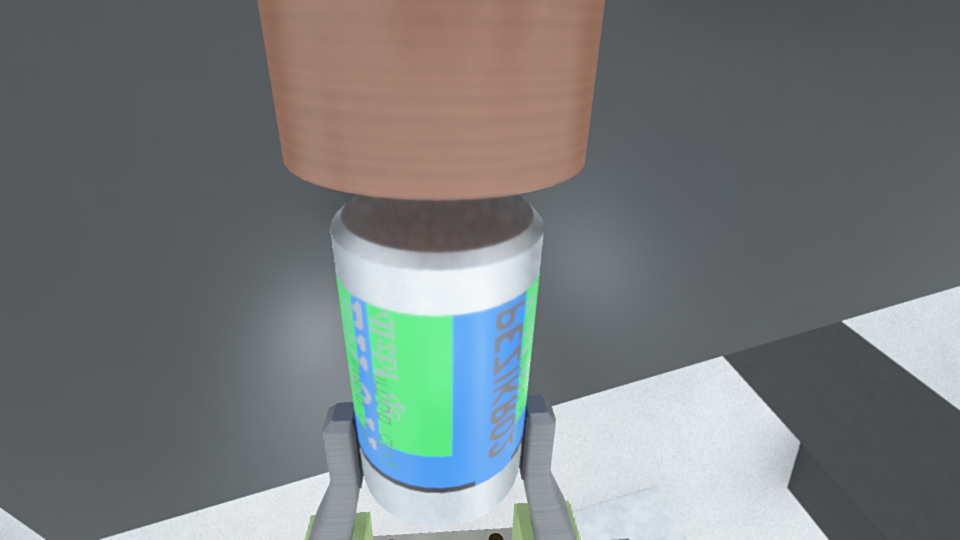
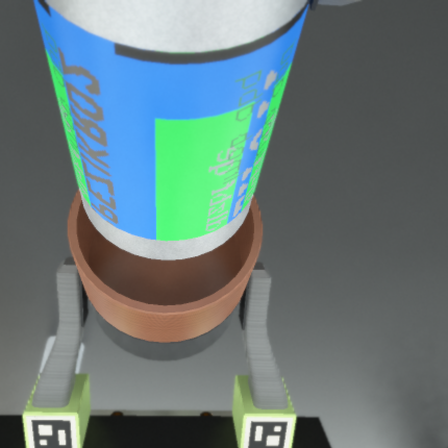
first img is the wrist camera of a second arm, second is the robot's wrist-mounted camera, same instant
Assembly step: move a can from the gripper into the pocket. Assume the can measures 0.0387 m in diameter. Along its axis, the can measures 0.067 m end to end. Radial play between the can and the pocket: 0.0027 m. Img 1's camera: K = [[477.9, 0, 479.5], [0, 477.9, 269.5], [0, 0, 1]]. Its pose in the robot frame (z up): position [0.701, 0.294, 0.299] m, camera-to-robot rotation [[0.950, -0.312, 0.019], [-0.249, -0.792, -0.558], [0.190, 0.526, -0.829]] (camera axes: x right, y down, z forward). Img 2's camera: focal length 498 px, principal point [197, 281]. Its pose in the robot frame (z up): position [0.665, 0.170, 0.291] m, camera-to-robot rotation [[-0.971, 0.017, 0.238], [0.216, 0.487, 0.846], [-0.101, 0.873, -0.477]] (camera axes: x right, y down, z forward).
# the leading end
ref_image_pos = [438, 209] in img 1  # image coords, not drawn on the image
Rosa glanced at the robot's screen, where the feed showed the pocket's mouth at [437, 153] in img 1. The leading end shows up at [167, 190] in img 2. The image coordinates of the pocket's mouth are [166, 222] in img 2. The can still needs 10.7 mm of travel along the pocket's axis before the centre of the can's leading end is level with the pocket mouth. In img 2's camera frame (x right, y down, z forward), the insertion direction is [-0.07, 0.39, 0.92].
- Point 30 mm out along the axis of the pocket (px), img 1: [440, 306]
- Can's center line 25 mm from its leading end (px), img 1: [440, 321]
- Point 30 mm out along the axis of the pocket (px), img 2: [168, 144]
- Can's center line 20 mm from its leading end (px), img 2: [168, 129]
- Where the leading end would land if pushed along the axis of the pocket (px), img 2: [166, 214]
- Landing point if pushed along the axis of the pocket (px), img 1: [438, 150]
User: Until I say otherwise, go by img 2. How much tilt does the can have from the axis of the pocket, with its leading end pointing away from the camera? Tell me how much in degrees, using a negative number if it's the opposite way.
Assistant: -2
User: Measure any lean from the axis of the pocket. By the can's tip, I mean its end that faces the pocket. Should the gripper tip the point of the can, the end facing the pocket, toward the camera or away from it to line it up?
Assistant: Away from it
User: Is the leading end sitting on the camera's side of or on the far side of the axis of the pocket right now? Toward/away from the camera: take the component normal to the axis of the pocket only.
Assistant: Far side
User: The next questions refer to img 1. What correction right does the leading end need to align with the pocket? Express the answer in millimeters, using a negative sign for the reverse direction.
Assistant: 0.0
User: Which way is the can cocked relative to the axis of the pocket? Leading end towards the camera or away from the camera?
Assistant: Towards
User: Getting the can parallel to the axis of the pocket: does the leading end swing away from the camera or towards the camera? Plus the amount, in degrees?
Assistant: 2 deg away
